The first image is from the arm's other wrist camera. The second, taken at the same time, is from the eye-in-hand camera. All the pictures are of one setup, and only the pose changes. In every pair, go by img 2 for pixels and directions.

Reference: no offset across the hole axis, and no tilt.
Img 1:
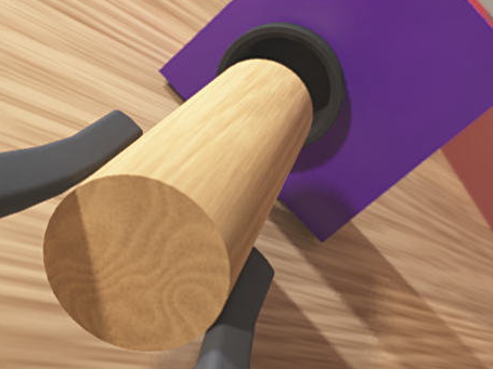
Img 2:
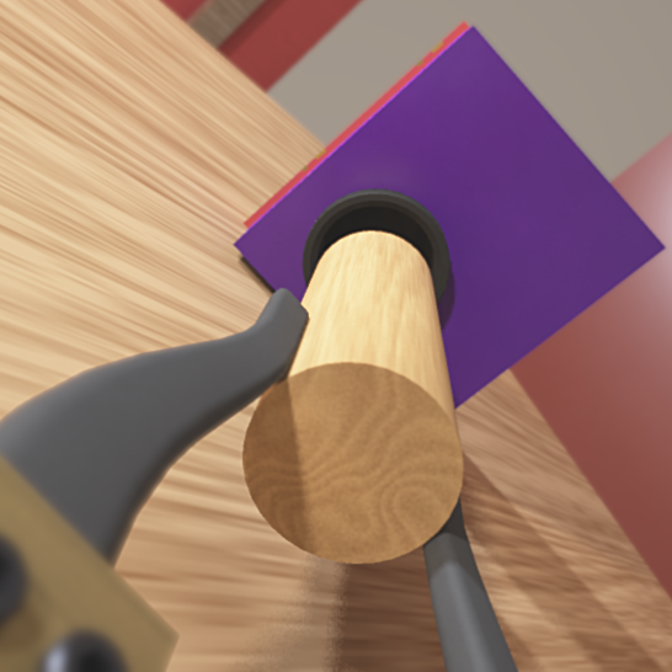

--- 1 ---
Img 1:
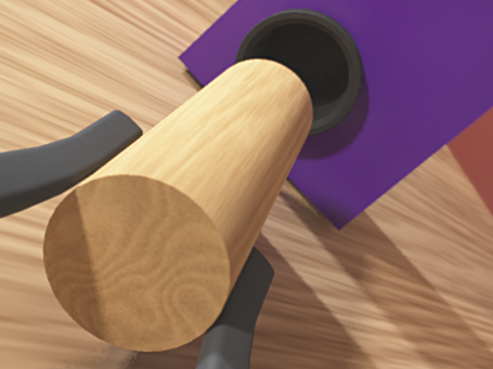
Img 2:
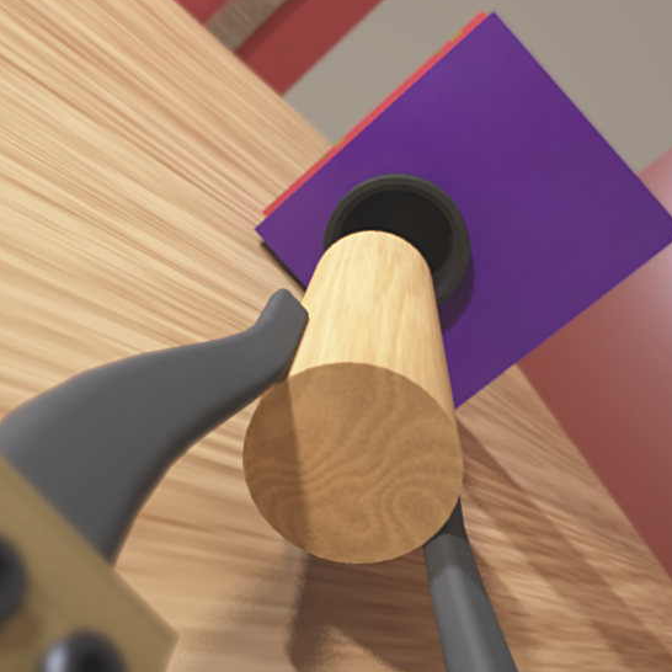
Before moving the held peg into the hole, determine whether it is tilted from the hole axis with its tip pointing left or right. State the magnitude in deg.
left, 0.5°
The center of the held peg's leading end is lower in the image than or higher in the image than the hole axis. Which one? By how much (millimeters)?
lower, 5.0 mm
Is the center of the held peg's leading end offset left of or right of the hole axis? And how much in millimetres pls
left, 5.7 mm
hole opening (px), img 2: (395, 249)

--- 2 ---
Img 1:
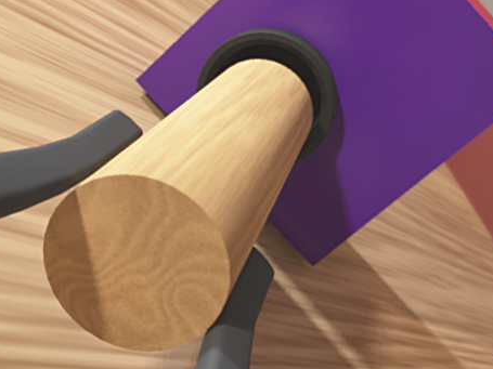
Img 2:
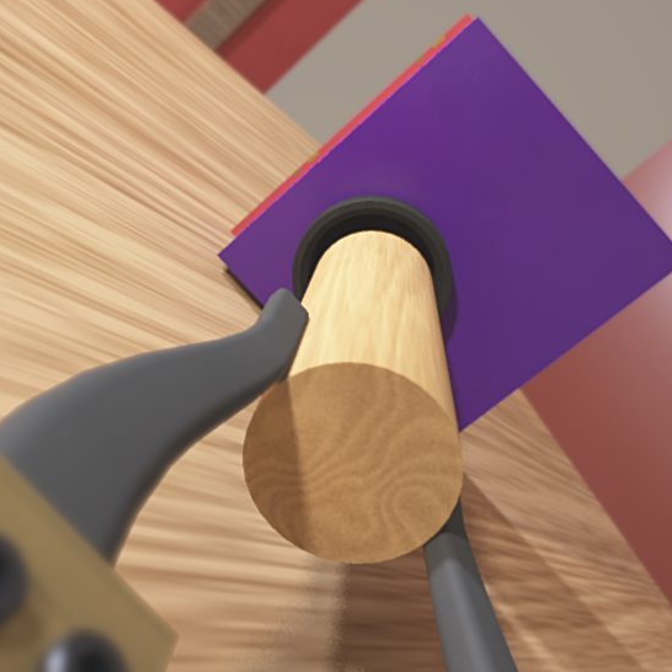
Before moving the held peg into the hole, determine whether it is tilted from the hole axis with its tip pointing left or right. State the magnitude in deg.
left, 0.1°
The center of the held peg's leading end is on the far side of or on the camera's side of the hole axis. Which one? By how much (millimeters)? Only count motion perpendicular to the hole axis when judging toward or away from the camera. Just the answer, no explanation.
far side, 0.8 mm
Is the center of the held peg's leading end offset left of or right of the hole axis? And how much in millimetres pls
right, 0.8 mm
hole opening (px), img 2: (371, 278)

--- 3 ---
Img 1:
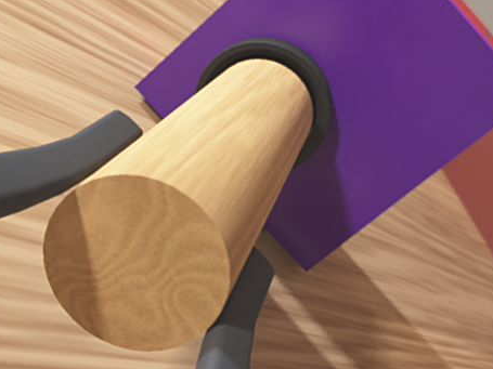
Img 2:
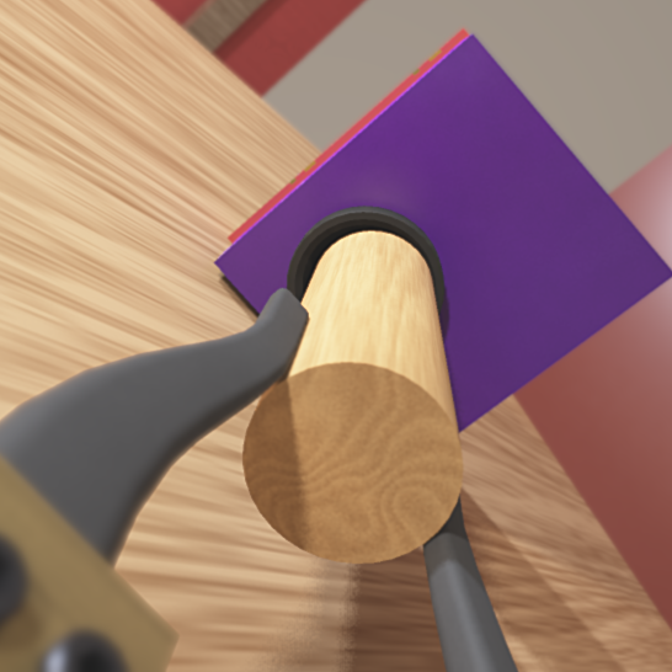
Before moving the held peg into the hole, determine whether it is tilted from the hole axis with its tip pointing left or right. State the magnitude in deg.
left, 0.1°
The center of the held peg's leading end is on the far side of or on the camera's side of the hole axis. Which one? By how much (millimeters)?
camera's side, 3.1 mm
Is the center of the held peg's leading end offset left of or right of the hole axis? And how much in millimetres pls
right, 2.2 mm
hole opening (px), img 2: (364, 288)

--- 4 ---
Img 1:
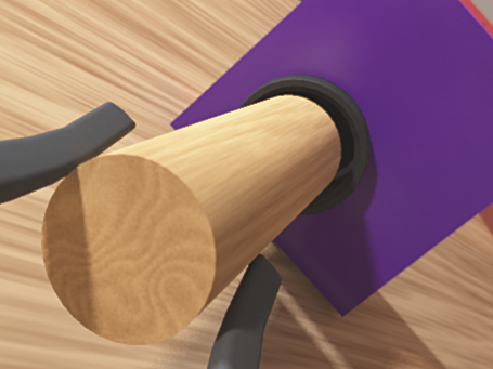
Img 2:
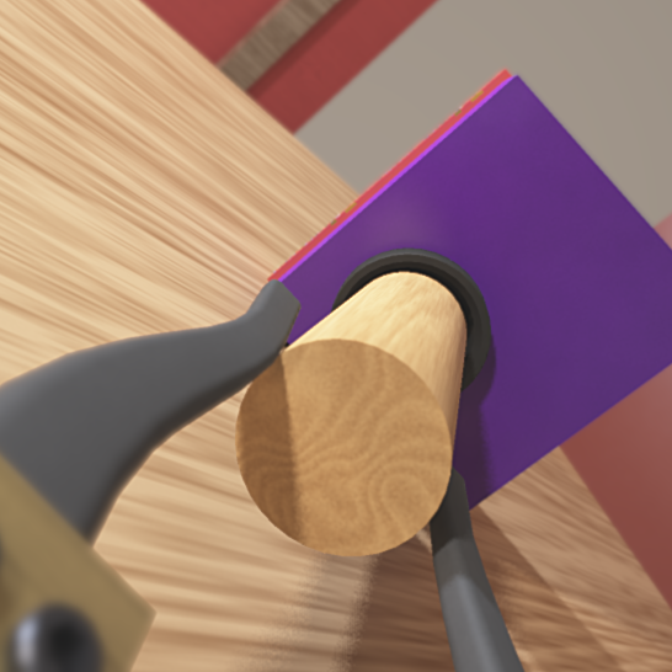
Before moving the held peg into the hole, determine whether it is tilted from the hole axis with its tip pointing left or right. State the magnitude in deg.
right, 4.9°
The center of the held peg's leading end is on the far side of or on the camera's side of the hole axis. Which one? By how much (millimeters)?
camera's side, 2.0 mm
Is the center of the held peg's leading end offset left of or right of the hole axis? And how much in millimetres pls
left, 0.9 mm
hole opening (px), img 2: (408, 332)

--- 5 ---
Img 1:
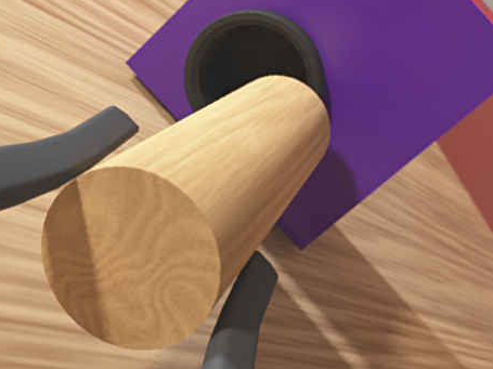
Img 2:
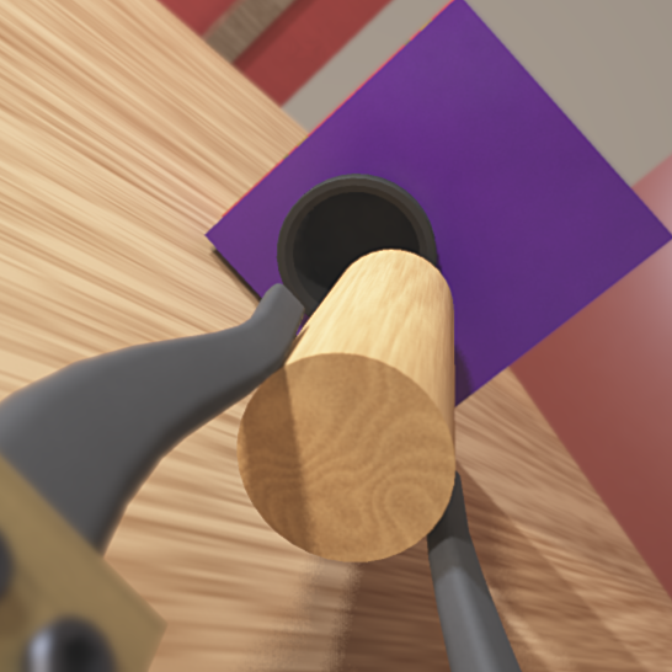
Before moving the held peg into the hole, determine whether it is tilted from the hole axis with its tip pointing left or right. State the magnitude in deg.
right, 2.8°
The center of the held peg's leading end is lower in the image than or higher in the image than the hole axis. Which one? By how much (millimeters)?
lower, 11.9 mm
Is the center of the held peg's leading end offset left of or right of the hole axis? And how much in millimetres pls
right, 10.8 mm
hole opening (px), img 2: (355, 256)
